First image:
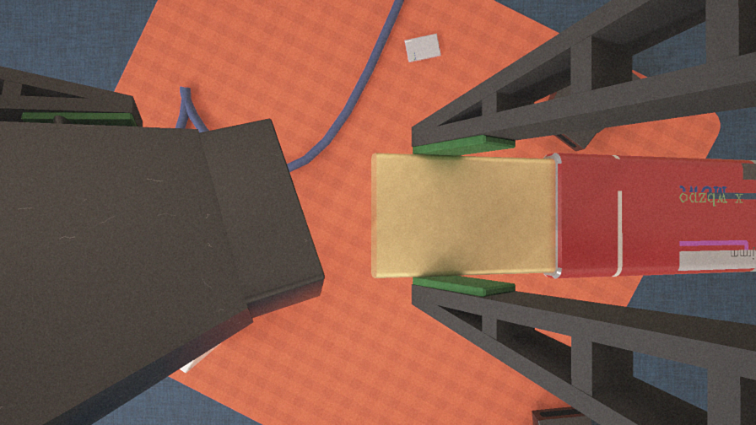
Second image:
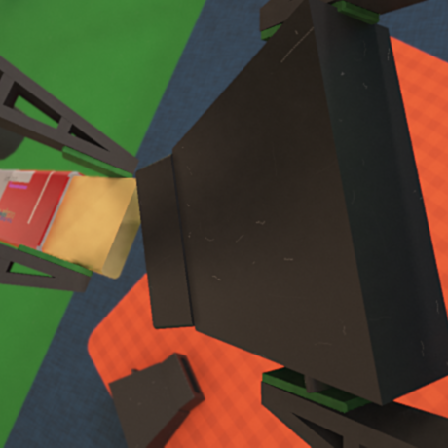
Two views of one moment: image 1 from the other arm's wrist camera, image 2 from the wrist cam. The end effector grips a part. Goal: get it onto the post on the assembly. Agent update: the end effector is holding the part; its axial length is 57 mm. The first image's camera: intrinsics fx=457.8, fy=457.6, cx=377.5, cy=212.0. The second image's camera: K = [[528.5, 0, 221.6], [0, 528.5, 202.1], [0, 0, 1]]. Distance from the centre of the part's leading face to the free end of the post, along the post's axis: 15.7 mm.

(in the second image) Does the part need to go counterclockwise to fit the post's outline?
No

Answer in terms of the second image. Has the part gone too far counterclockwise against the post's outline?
Yes

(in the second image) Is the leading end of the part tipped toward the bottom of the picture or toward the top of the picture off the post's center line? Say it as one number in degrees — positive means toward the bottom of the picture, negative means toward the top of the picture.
16

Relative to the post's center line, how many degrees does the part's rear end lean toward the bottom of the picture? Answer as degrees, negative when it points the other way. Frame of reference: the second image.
-16

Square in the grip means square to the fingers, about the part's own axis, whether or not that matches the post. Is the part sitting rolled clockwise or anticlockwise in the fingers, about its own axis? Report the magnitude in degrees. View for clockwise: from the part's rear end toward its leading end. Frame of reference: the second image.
0 degrees

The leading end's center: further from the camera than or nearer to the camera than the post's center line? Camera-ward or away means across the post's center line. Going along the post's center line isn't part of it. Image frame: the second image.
Further

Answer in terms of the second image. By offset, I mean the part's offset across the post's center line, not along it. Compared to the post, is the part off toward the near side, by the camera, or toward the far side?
Toward the far side, 3.0 mm.
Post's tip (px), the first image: [373, 215]
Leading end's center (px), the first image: [296, 207]
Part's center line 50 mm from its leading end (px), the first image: [18, 281]
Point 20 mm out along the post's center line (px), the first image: [275, 215]
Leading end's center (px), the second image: [170, 246]
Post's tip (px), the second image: [128, 228]
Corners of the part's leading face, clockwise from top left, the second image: [134, 170], [187, 173], [206, 320], [152, 330]
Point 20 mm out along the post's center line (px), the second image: [172, 236]
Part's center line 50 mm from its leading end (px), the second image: [349, 198]
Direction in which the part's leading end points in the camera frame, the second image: [-0.65, 0.22, 0.73]
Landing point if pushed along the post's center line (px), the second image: [136, 239]
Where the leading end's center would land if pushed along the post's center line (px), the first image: [370, 207]

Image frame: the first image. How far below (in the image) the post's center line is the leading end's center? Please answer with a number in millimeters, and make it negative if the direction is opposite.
-1.7

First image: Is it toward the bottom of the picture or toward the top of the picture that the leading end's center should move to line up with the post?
Down
